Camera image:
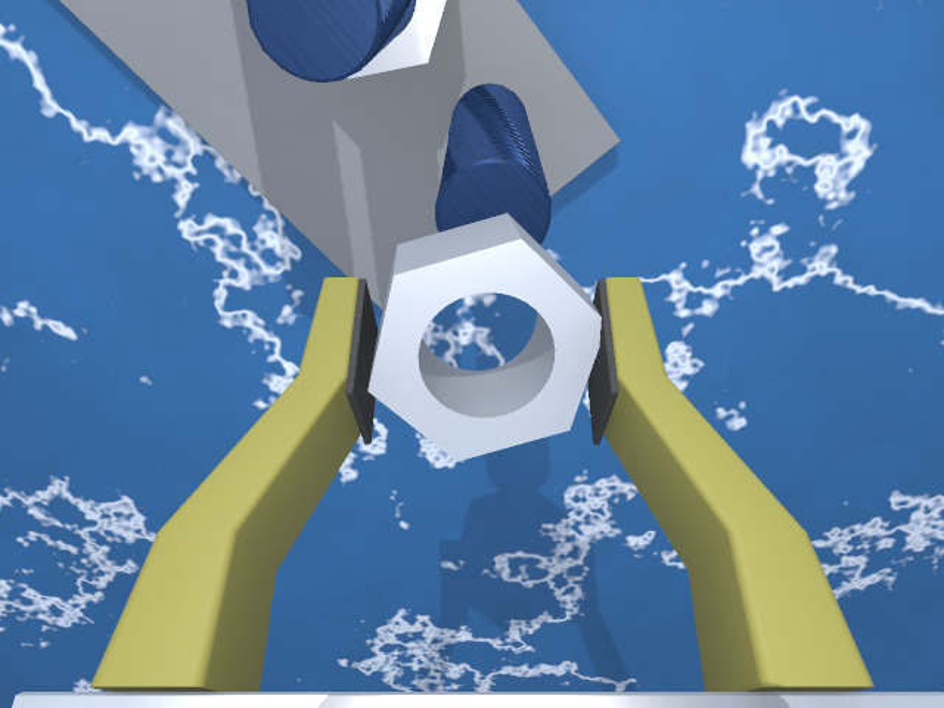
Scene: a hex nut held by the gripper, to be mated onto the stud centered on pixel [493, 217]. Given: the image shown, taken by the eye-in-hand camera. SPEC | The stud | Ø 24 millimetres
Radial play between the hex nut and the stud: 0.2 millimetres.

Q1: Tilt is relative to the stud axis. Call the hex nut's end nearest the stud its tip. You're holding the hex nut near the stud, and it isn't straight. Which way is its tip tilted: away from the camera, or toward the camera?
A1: away
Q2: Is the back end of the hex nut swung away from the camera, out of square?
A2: No
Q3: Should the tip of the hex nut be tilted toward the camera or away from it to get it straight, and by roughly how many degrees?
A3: Toward the camera, 7°
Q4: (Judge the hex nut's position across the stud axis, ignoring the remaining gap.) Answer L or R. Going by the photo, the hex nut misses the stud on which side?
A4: L
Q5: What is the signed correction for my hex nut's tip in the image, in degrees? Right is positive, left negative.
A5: 5°
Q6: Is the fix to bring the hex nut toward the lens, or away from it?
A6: Toward the lens, 19.0 mm.
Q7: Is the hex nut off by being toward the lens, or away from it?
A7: Away from the lens, 19.0 mm.
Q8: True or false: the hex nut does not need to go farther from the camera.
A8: True
